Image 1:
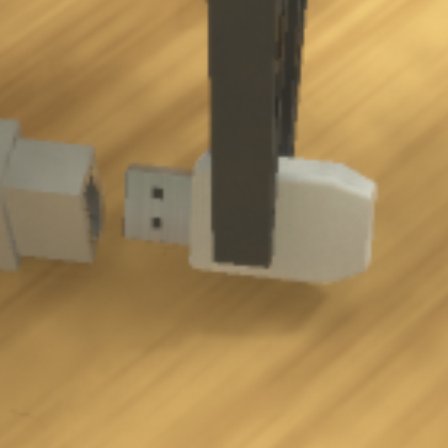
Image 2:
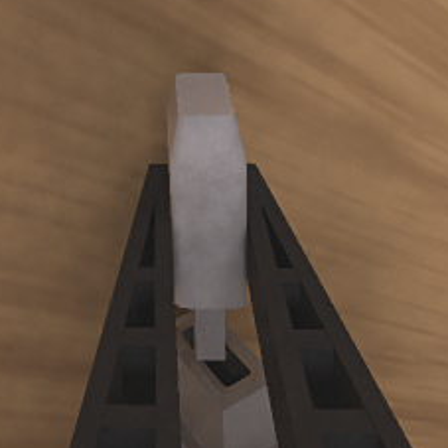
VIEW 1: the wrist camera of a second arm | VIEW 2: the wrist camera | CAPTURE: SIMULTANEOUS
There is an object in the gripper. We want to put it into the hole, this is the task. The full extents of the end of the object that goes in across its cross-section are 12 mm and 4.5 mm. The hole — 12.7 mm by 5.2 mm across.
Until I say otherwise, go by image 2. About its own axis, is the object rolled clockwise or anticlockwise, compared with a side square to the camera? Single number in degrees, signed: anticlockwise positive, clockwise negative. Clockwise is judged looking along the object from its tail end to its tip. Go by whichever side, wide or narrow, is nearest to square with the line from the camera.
4
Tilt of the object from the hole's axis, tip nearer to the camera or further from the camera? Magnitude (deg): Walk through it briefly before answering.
If it were straight, the object would be seen about 46° from end-on
It's seen about 46° from end-on
Its tail end leans 46 - 46 = 0°
So: 0 degrees
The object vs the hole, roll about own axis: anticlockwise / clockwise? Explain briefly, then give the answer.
Across its tip, its midline runs from (193, 329) to (221, 329)
Matched to the hole, that would run from (195, 335) to (218, 323)
So it's rolled about 32° clockwise
So: Clockwise
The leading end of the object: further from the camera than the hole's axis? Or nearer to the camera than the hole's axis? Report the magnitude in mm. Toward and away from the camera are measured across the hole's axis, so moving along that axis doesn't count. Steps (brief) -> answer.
Image 2: tip at (207, 329), hole at (214, 352)
Image 1: tip at (127, 200), hole at (93, 205)
Let g be the gap along the axis, d the offset away from image 2's camera, and s the offset to the right in image 2
s ≈ -1.0 mm
In image 2 it looks 3.0 mm out along the axis: 0.7 g + 0.71 d = 3.0
In image 1 it looks -1.5 mm across the axis (down is positive): 0.96 d + 0.27 s = -1.5
Solving: g = 5.6 mm, d = -1.3 mm
So: Nearer, 1.3 mm
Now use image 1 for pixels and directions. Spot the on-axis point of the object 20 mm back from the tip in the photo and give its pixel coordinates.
(244, 213)
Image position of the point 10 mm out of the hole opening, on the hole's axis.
(151, 212)
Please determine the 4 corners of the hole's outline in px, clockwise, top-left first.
(92, 169), (101, 217), (94, 241), (84, 193)
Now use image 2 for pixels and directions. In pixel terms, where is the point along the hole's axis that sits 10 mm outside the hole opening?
(213, 300)
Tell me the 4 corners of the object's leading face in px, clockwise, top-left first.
(191, 301), (218, 301), (225, 361), (195, 361)
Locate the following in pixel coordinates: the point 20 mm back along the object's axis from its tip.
(205, 220)
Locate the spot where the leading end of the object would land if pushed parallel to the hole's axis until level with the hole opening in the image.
(208, 358)
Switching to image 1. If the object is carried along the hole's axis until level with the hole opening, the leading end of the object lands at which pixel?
(95, 197)
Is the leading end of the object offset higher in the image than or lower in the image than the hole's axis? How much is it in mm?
Higher, 1.5 mm
